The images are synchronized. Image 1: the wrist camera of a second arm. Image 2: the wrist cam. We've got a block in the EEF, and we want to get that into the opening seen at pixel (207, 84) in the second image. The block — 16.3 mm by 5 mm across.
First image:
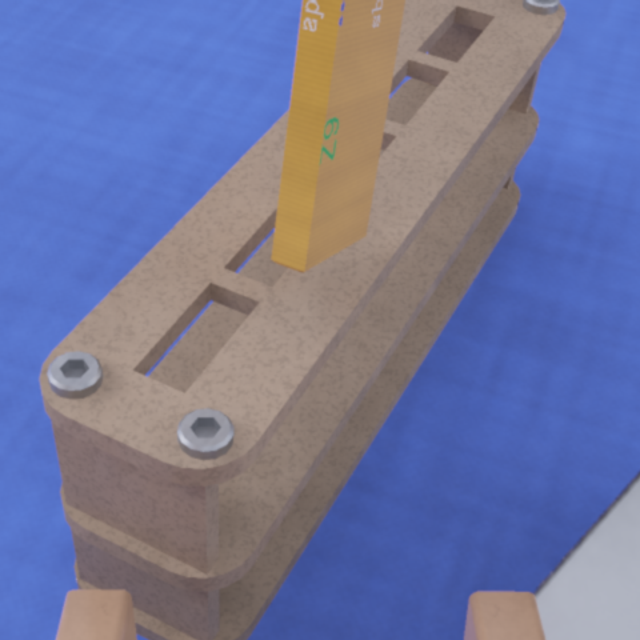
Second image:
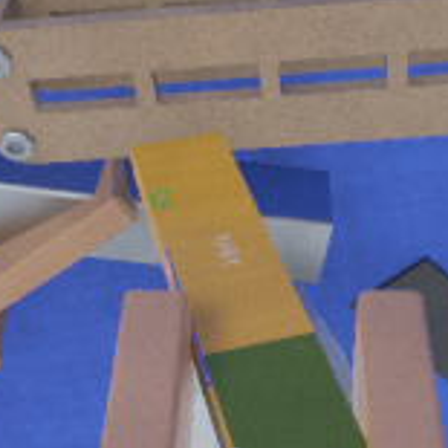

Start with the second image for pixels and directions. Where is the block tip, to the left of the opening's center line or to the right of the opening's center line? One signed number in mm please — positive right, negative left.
-4.3
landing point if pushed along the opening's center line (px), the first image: (316,286)
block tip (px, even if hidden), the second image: (176,148)
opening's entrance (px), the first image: (280,239)
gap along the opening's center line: 6.4 mm
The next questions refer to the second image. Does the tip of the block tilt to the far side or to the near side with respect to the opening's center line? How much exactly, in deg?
far side, 8 deg
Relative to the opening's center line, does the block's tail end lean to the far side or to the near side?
near side
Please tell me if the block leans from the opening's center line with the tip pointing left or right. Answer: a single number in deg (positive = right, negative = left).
-16
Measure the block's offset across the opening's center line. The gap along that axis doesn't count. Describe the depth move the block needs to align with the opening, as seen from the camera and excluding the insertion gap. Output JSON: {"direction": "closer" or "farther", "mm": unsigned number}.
{"direction": "closer", "mm": 10.2}
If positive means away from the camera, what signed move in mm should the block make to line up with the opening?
-10.2 mm
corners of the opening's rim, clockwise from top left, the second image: (151,70), (258,62), (262,97), (157,105)
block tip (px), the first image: (319,251)
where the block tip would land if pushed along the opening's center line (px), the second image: (178,127)
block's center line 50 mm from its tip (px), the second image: (250,340)
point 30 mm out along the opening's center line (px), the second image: (197,197)
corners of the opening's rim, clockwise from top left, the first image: (288,195), (334,211), (272,287), (223,267)
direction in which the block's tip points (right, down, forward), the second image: [-0.26, -0.47, 0.85]
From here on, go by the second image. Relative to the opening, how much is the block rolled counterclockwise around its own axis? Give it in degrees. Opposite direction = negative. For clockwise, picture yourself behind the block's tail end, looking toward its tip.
-5
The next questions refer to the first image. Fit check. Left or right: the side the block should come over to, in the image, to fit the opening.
Left
